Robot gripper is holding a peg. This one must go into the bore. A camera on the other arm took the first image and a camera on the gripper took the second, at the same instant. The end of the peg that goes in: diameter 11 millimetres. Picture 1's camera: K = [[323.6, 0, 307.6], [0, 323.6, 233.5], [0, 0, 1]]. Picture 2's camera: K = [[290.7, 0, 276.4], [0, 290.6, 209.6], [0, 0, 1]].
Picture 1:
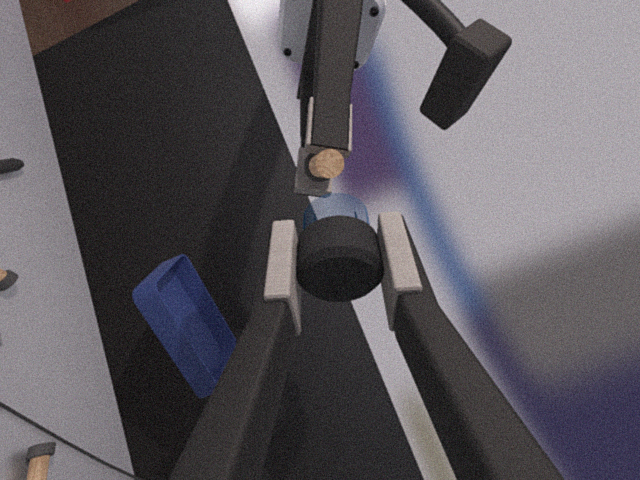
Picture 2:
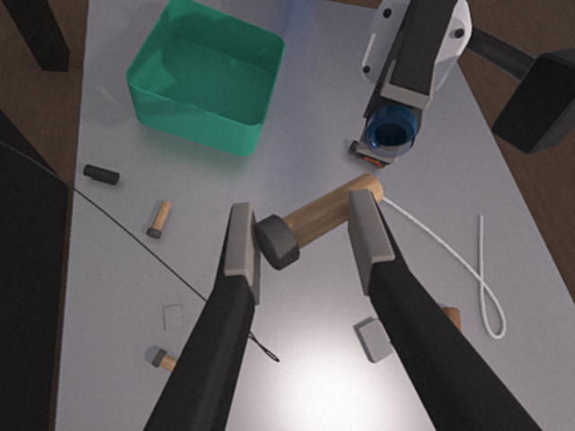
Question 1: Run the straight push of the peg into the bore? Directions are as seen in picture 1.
Not yet. Tilt the peg's tail end 8° right and 34° to the near side, pivoting on its tip. Shift the peg 1.8 mm to the near side. Then guide it straight in.
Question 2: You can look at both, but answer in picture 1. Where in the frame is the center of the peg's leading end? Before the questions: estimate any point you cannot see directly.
(330, 163)
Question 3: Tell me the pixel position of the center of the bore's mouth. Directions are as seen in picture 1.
(335, 218)
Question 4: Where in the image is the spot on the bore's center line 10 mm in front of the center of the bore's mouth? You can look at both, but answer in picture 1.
(334, 197)
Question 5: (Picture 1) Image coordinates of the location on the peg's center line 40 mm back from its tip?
(319, 166)
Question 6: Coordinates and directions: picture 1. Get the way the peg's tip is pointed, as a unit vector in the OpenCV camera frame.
[0.07, 0.18, -0.98]
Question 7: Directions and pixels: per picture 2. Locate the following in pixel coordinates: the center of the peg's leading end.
(370, 187)
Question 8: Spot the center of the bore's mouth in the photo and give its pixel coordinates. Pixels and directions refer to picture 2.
(388, 137)
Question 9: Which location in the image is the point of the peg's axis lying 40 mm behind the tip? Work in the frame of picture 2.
(273, 243)
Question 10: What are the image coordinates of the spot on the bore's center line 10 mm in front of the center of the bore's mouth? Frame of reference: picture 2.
(385, 151)
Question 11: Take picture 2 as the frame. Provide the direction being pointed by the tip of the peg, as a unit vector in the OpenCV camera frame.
[0.84, -0.44, 0.33]
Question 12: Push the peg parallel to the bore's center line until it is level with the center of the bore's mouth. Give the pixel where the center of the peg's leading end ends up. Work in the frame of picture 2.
(384, 137)
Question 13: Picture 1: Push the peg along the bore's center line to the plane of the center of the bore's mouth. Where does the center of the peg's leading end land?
(334, 222)
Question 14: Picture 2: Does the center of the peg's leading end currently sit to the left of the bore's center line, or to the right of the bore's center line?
Left
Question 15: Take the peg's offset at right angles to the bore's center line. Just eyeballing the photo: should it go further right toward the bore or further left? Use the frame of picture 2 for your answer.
It should go further right.
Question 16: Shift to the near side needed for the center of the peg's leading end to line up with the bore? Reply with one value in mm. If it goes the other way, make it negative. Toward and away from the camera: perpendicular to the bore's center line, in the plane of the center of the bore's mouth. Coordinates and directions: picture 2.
0.2
